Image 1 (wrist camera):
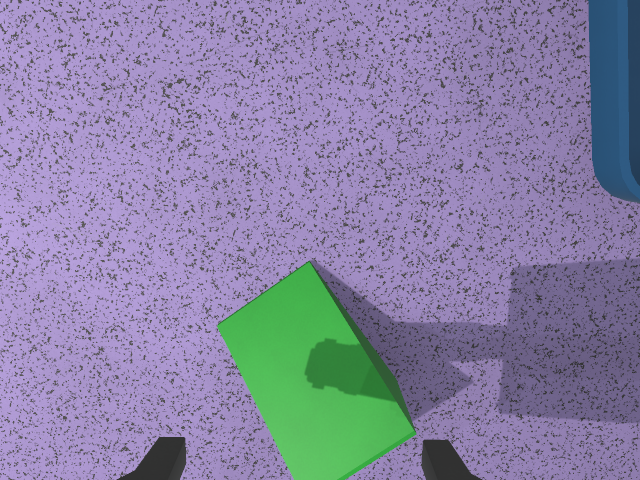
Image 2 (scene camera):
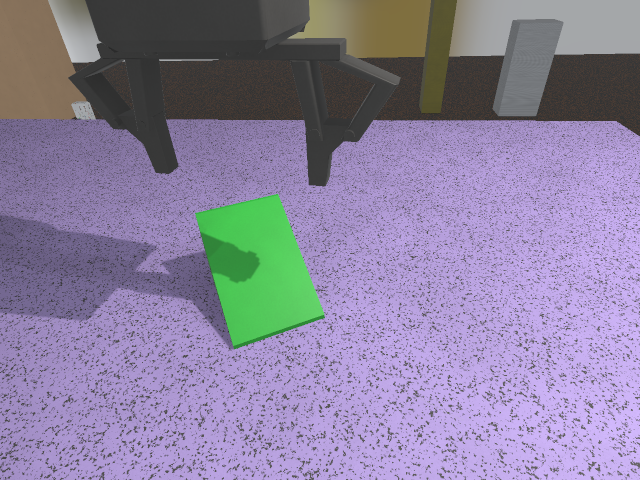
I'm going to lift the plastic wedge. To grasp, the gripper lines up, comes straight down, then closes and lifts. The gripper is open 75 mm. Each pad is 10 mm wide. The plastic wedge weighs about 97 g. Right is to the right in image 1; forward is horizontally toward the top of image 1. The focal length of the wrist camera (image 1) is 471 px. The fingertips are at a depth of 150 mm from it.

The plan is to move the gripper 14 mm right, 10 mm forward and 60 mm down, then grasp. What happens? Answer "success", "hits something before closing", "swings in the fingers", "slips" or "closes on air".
slips
